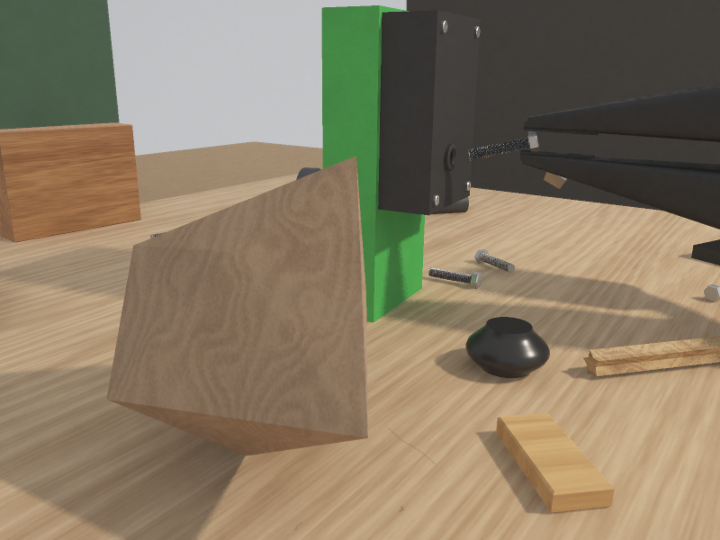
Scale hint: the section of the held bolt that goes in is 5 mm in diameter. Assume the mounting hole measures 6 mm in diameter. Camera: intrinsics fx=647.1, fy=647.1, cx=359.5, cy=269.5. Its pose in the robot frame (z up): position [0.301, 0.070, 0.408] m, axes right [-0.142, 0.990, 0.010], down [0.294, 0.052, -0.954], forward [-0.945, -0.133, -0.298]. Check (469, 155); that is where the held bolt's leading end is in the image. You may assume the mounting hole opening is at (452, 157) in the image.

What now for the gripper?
Tilt the held bolt's rear end 17 degrees down in the image and 13 degrees closer to the camera, pivoting on its leading end. Move the held bolt 1.5 mm down in the image and 1.2 mm closer to the camera. Then slide it straight in.

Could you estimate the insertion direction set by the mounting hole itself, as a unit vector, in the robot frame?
[-0.35, -0.94, 0.00]

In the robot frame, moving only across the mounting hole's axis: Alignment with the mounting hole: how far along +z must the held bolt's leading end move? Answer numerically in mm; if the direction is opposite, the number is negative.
-1.3

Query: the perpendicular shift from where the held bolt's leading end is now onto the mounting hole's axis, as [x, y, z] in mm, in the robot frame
[1.3, -0.5, -1.3]

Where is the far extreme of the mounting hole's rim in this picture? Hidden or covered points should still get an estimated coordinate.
(455, 158)

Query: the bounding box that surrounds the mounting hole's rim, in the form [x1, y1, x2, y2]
[450, 150, 455, 164]

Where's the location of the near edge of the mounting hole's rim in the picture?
(450, 157)

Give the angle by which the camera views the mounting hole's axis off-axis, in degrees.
70 degrees

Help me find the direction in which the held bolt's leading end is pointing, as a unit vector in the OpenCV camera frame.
[-0.95, 0.17, 0.28]

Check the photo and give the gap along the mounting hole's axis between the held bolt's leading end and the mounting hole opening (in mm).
6.6 mm

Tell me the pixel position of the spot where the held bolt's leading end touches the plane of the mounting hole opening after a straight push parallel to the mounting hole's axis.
(454, 154)

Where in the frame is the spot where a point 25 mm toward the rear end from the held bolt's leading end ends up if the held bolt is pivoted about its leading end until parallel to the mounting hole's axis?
(528, 159)
